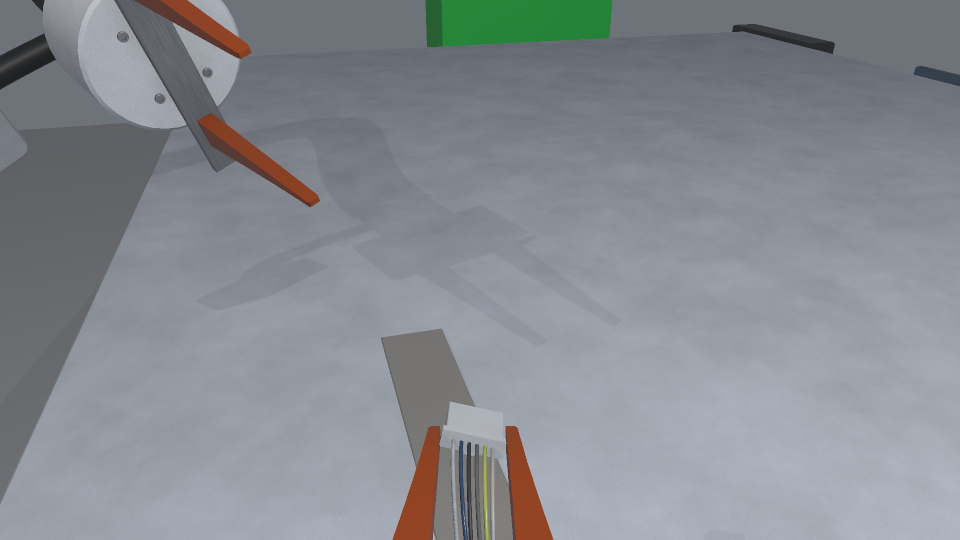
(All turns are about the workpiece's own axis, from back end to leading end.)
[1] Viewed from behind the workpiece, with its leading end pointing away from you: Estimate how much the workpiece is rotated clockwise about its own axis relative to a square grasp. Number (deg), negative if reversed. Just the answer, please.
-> 13
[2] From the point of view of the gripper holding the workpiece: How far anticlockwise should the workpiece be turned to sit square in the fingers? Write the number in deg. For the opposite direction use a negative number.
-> 13
